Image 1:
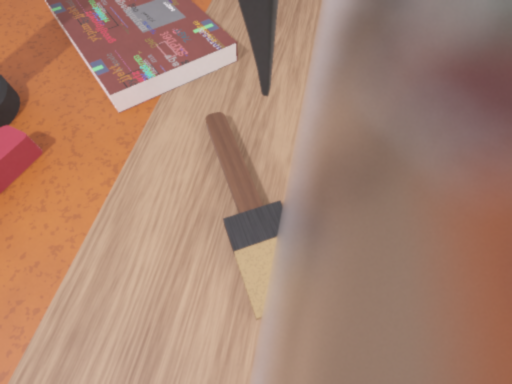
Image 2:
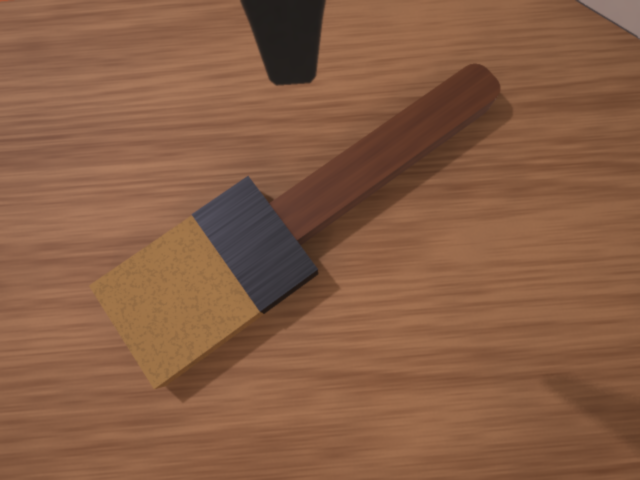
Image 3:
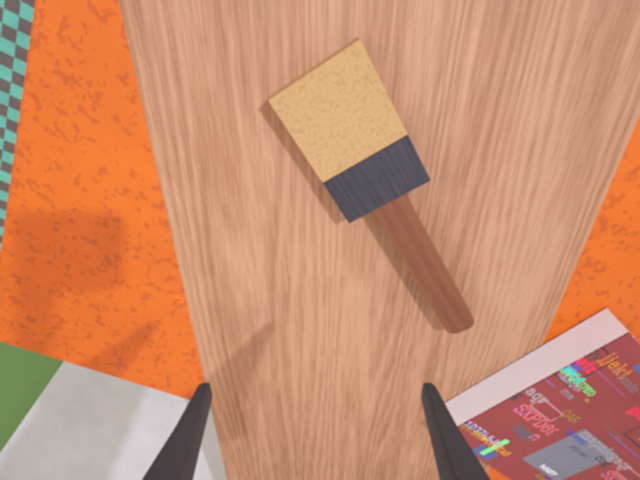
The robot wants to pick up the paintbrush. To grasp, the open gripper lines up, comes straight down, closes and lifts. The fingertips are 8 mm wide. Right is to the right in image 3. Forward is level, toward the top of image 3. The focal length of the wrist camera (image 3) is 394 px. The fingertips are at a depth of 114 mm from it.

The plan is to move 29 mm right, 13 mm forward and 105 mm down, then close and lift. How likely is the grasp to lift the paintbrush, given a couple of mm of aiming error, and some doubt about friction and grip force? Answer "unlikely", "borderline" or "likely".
borderline

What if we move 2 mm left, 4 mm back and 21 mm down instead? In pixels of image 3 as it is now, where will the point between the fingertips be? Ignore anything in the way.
(311, 345)

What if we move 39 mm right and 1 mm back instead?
(450, 391)

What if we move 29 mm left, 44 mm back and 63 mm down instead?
(256, 337)

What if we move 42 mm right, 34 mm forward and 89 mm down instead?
(412, 165)
